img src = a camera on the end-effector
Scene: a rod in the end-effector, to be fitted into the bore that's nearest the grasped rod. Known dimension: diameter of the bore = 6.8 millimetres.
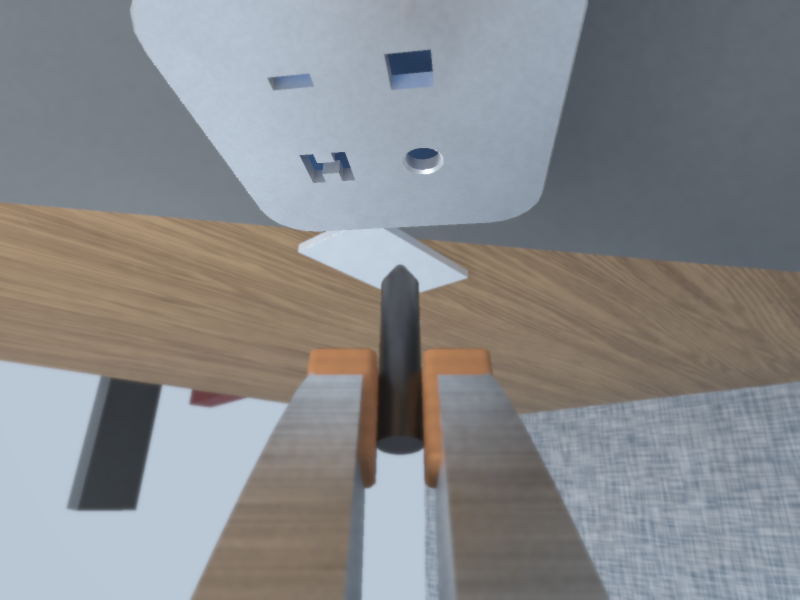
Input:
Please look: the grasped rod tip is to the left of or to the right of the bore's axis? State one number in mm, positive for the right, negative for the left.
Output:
-4.0

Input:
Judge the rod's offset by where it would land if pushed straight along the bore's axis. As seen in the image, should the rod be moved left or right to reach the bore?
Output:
Right

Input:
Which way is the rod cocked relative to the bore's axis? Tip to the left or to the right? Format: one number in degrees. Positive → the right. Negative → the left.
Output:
-1

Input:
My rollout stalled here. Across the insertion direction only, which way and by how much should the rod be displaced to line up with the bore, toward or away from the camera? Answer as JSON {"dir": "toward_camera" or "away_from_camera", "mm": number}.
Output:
{"dir": "away_from_camera", "mm": 1.9}

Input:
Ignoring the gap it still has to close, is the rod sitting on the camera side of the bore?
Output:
Yes

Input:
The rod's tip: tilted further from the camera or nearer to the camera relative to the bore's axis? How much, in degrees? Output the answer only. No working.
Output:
Further, 17°

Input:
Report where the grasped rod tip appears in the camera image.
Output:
(400, 268)

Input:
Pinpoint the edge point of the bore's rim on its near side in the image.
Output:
(423, 149)

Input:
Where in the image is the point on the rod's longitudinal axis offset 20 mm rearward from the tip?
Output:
(400, 370)

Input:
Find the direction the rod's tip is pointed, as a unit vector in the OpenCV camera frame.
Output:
[0.00, -0.77, 0.63]

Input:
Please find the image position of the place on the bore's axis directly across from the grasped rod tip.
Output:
(422, 273)

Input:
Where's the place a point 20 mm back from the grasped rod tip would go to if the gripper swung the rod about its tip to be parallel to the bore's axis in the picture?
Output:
(397, 384)

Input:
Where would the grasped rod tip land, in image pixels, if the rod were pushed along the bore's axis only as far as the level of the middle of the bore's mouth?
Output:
(402, 154)
